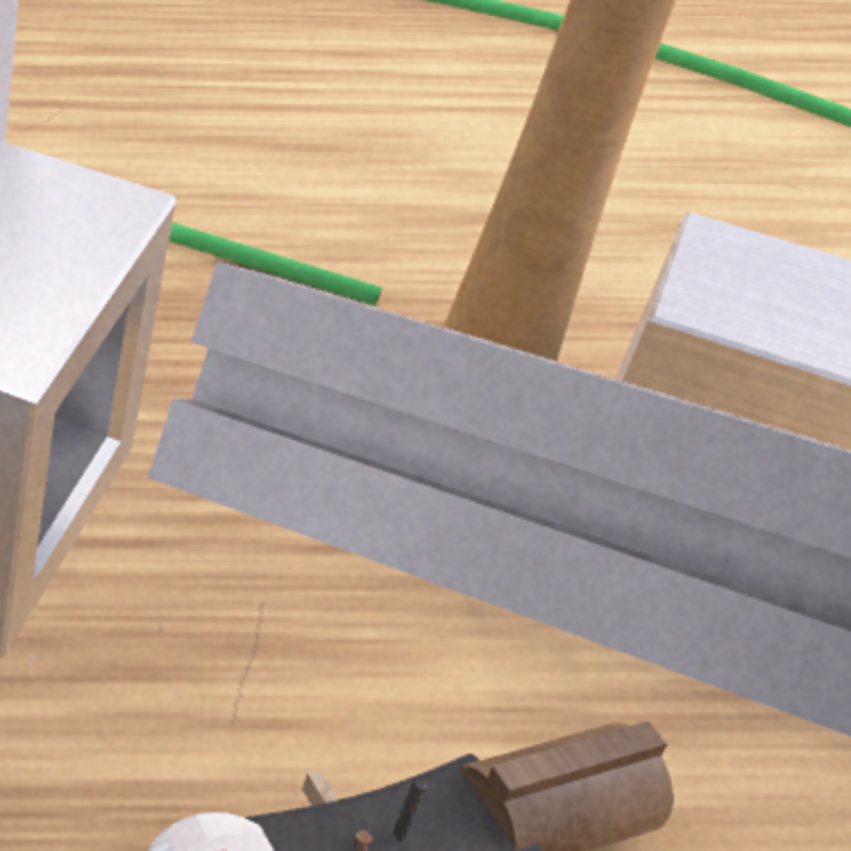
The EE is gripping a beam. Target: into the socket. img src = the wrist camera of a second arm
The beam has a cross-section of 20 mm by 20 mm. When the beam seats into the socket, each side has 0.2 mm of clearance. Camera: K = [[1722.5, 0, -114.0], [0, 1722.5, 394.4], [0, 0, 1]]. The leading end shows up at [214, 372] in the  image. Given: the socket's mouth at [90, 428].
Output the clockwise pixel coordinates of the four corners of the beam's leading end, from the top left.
[216, 261], [275, 276], [212, 470], [147, 477]
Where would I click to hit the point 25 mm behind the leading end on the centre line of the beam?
[480, 461]
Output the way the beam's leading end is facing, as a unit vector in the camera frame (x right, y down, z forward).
[-0.84, -0.31, 0.43]
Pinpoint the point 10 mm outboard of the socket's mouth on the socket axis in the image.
[187, 464]
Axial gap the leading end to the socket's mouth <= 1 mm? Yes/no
no
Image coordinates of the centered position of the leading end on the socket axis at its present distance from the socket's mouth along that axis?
[186, 463]
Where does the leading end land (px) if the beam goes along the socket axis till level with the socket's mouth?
[116, 338]
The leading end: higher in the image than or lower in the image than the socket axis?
higher
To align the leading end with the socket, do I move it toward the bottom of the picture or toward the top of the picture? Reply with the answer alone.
down
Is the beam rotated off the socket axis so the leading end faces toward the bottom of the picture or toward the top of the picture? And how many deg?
down, 0.6 degrees
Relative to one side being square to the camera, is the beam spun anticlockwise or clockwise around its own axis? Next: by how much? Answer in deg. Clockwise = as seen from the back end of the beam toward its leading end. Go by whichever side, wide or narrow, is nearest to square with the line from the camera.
anticlockwise, 4.3 degrees
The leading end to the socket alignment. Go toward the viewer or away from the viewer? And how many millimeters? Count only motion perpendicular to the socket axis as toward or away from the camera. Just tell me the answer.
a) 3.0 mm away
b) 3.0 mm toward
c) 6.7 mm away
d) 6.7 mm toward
a
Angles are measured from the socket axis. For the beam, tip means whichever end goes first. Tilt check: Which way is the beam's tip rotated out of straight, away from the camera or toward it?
The tip is rotated 6.7° away from the camera.
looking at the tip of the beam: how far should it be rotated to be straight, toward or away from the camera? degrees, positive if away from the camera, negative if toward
-6.7°
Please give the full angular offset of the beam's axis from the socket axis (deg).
6.7 degrees
